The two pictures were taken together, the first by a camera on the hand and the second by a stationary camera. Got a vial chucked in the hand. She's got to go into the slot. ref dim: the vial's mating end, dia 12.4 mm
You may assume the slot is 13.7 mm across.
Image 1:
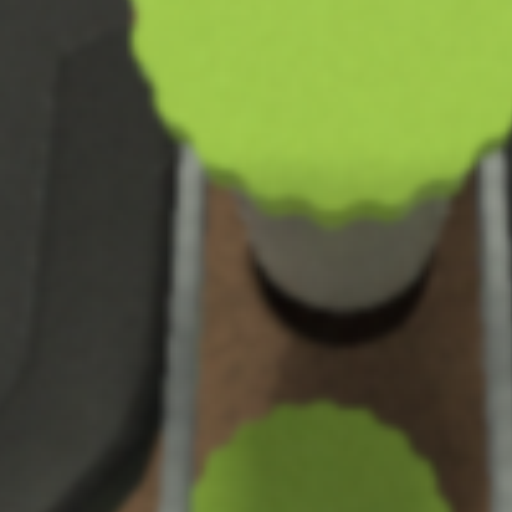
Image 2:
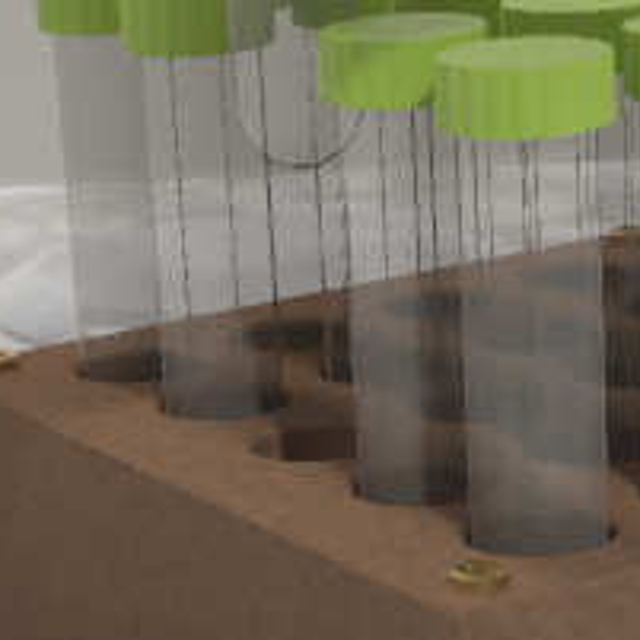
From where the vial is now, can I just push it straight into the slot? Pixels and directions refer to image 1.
Yes. It's lined up and straight, so push it straight in.
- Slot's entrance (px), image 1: [343, 251]
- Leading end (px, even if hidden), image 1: [343, 214]
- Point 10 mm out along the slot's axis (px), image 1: [343, 238]
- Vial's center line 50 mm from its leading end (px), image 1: [342, 100]
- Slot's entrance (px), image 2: [319, 440]
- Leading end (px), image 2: [303, 166]
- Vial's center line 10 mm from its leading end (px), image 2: [296, 62]
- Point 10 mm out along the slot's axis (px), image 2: [313, 343]
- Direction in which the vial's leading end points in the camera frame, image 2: [0.07, 0.92, 0.38]
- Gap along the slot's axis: 27.7 mm
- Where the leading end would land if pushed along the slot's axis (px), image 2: [319, 441]
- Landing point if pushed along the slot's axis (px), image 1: [341, 253]
